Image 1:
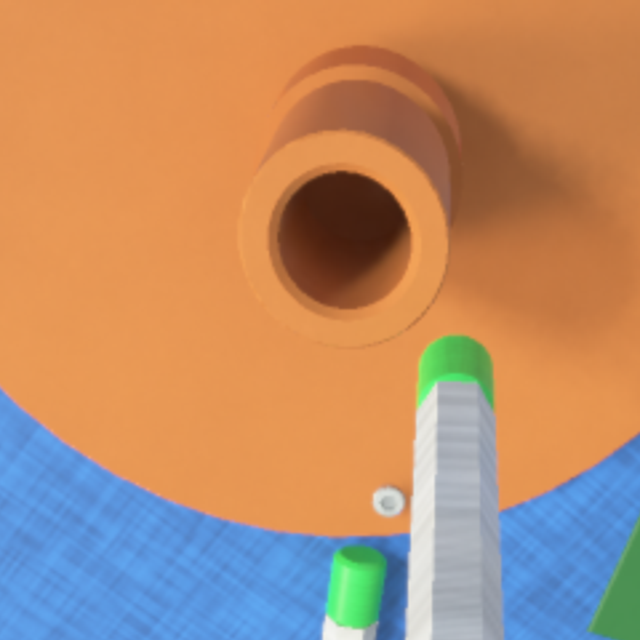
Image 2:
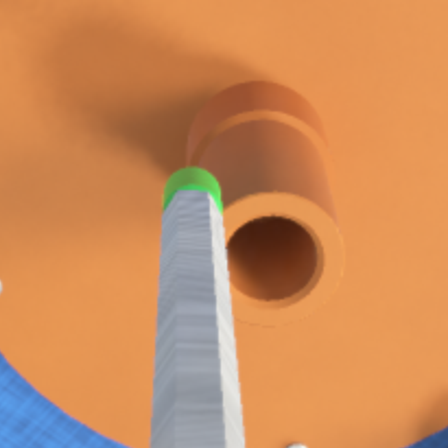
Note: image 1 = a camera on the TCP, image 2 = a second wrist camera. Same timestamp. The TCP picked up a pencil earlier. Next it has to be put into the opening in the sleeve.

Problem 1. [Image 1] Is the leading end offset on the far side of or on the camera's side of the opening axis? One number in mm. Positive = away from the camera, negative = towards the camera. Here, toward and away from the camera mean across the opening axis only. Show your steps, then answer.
Image 1: leading end at (456,367), opening at (344,244)
Image 2: leading end at (191,193), opening at (270,262)
Let g be the gap along the axis, d the offset away from image 1's camera, and s the offset to the right in image 1
s ≈ 16.7 mm
In image 1 it looks 11.8 mm out along the axis: 0.25 g + 0.96 d - 0.15 s = 11.8
In image 2 it looks -14.3 mm out along the axis: 0.44 g - 0.87 d - 0.22 s = -14.3
Solving: g = 3.5 mm, d = 14.0 mm
Answer: 14.0
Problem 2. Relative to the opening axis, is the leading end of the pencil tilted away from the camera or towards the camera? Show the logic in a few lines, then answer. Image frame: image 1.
If it were straight, the pencil would be seen about 18° from end-on
It's seen about 25° from end-on
Its tail end leans 25 - 18 = 7° away from the camera, so its leading end points towards the camera
Answer: towards
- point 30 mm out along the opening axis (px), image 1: (330,308)
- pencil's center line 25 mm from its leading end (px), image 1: (455,453)
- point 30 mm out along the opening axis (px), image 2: (280,338)
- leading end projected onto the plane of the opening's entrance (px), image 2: (191,186)
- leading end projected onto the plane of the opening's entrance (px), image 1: (456,358)
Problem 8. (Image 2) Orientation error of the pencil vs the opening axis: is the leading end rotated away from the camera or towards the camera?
away
